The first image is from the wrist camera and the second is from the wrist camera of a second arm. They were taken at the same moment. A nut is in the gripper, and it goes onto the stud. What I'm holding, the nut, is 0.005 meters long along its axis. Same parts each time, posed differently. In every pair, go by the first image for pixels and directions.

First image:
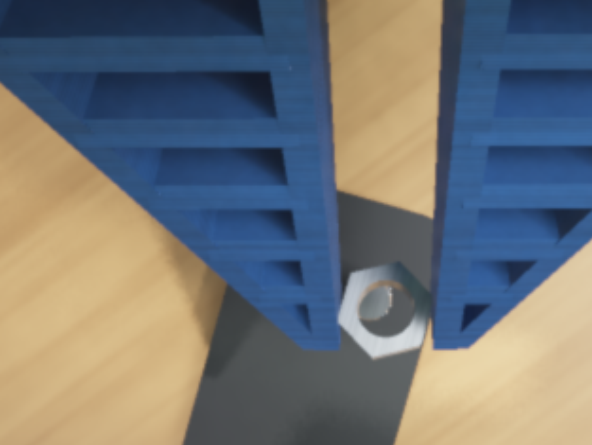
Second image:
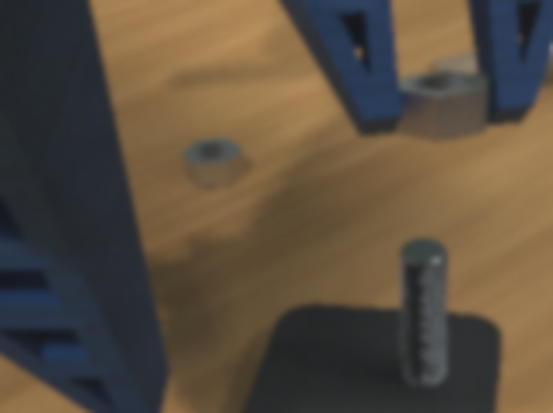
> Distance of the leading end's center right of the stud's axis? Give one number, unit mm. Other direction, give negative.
2

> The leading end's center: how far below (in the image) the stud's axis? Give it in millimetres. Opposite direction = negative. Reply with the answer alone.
1
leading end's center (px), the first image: (385, 313)

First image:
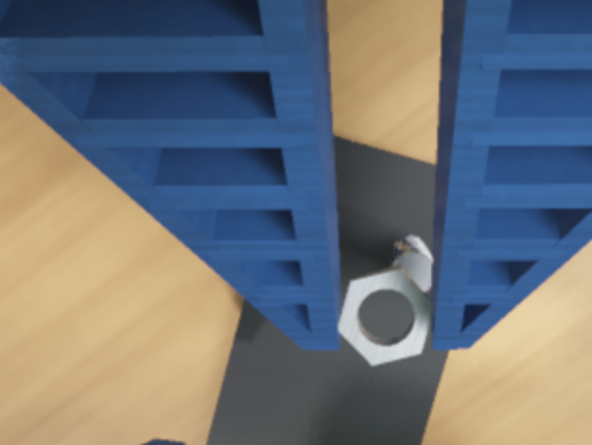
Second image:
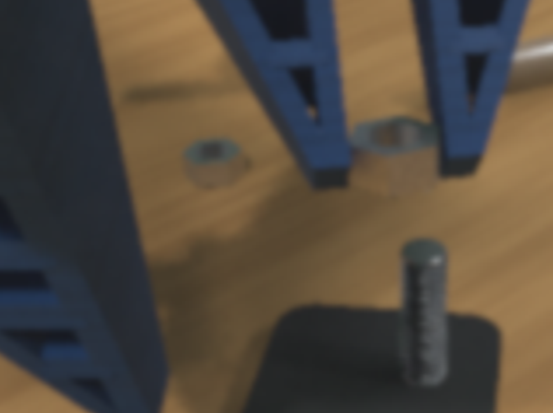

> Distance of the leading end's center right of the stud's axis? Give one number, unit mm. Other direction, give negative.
-4

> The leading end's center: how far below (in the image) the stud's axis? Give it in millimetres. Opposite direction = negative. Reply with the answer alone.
3
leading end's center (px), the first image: (385, 311)

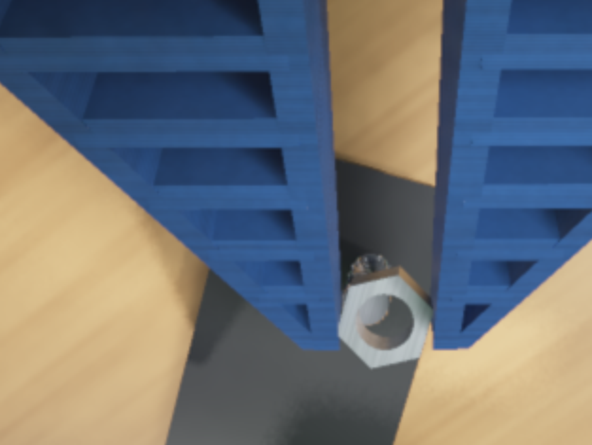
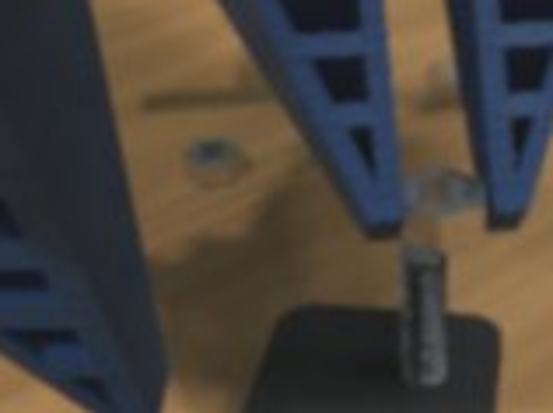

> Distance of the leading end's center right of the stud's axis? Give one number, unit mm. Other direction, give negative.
3

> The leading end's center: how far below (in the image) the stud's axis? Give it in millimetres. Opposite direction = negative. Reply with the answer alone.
0
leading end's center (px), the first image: (386, 310)

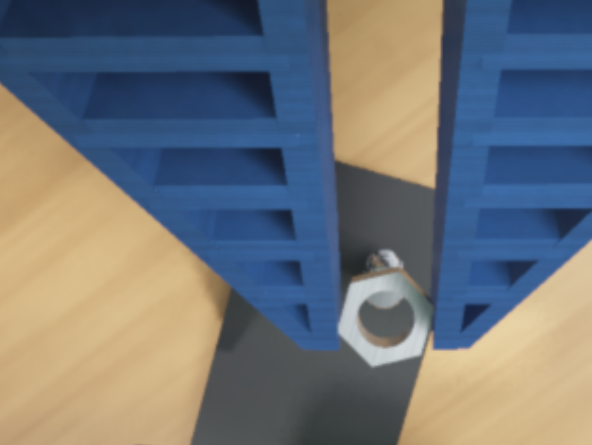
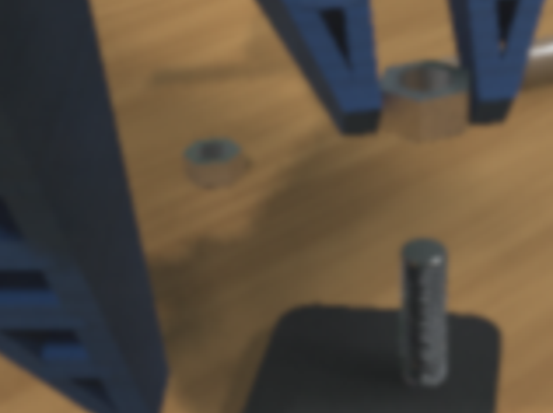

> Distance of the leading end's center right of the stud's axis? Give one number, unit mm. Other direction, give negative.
0

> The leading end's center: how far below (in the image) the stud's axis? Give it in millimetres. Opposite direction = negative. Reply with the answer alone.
0
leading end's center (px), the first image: (385, 310)

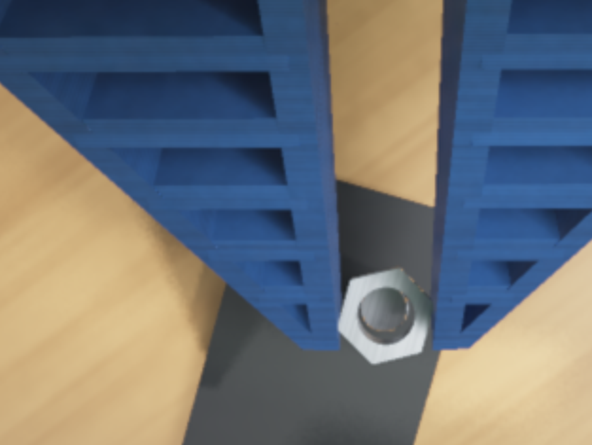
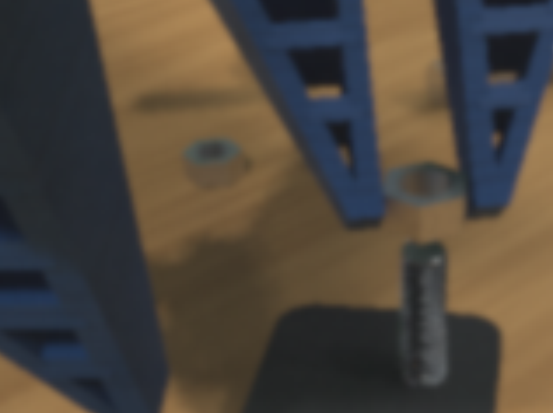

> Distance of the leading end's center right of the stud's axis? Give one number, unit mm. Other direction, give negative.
0

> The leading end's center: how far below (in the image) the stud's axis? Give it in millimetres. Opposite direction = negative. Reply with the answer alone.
0
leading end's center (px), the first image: (385, 311)

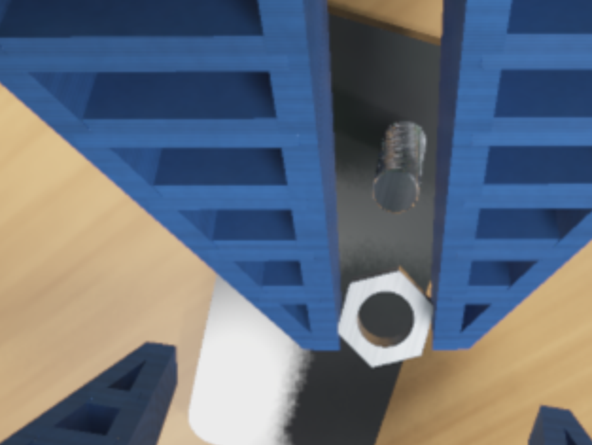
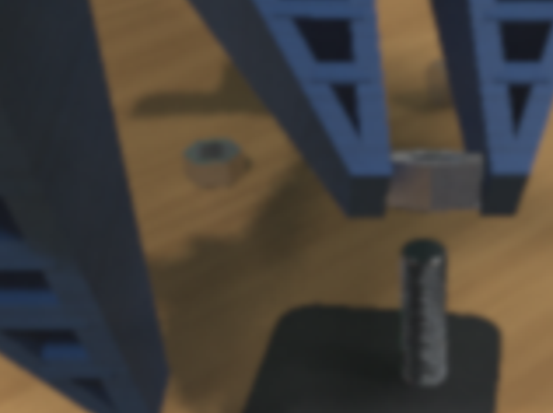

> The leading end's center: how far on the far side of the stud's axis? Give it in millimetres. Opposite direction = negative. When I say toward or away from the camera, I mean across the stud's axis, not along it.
10
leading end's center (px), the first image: (385, 310)
